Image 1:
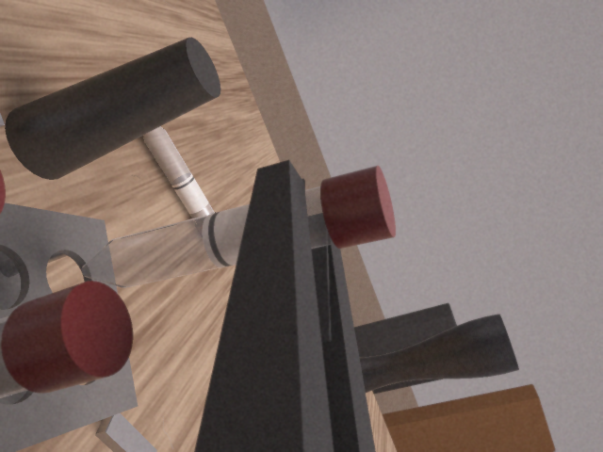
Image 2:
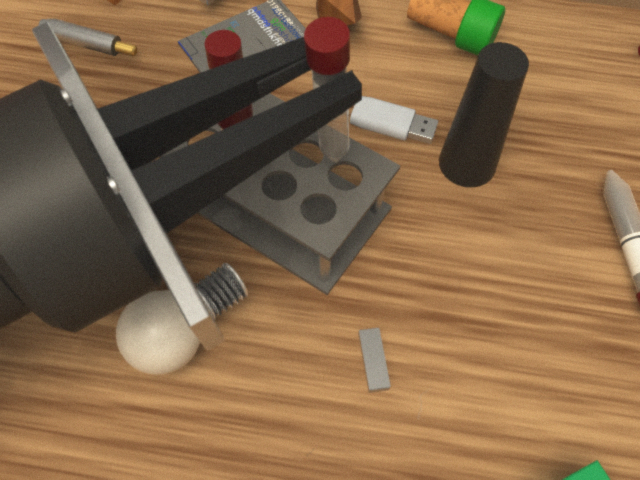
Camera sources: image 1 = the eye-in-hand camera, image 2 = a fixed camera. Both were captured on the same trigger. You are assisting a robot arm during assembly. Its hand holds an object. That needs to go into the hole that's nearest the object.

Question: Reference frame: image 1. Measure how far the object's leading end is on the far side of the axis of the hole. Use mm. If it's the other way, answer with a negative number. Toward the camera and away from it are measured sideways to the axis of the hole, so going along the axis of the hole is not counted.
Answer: -5
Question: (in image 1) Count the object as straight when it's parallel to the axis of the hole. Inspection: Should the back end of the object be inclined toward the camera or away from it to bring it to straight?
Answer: The back end should be inclined 3° away from the camera.
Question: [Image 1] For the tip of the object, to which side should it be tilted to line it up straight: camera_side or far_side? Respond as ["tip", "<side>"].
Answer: ["tip", "camera_side"]
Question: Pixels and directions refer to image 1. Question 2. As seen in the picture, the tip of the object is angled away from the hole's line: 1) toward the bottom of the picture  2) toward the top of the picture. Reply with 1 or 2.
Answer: 2
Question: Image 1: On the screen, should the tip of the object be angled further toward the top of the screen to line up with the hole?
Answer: No
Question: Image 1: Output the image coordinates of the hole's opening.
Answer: (70, 277)
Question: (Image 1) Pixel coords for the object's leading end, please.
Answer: (86, 271)
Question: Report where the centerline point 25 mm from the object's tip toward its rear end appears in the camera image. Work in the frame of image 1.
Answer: (176, 250)
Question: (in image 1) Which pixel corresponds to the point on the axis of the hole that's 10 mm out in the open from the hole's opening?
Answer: (102, 266)
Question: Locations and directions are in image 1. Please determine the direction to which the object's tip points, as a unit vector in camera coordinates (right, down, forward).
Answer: [-0.92, 0.21, 0.32]
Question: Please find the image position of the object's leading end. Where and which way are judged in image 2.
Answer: (335, 159)
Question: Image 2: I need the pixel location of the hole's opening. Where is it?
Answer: (345, 175)
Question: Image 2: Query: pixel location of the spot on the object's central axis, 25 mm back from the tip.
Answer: (332, 123)
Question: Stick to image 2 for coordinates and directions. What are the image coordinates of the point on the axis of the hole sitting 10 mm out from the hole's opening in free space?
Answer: (346, 161)
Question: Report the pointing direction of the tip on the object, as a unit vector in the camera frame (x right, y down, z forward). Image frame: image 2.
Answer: [0.05, 0.42, 0.91]
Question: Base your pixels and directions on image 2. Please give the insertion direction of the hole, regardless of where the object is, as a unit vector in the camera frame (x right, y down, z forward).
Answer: [-0.02, 0.48, 0.88]
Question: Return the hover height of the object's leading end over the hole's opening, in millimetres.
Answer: 9
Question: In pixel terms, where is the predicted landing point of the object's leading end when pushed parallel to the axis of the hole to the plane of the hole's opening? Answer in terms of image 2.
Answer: (334, 172)
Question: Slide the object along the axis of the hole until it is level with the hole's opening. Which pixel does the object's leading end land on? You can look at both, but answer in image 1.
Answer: (56, 281)
